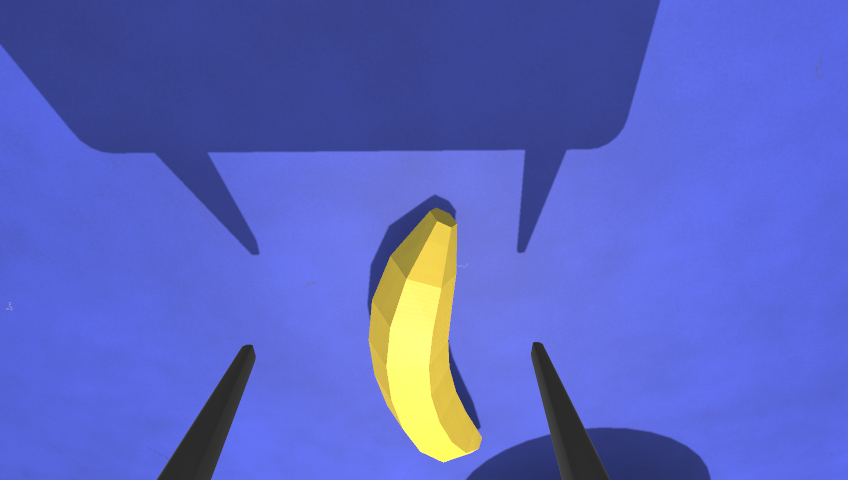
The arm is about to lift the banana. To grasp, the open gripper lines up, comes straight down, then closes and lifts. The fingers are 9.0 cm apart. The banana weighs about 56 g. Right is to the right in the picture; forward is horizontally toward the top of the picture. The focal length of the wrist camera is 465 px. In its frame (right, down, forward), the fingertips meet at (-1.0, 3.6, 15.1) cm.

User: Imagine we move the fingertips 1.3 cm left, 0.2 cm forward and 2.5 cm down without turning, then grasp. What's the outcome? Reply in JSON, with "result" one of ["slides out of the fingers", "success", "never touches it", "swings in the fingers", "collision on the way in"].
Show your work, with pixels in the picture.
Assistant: Open fingertips: (237, 298) and (483, 295)
Their height above the table: 0.9 cm
Way in: clear.
The fingers overlap it by 1.6 cm from their tips.
Width at the pads: 2.8 cm
Once gripped, the pads press on it about 10° from head-on.
Weight: about 56 g
Center of mass: (423, 367), 3.4 cm horizontally from the middle of where it's gripped
The pads can hold that.
Answer: {"result": "success"}
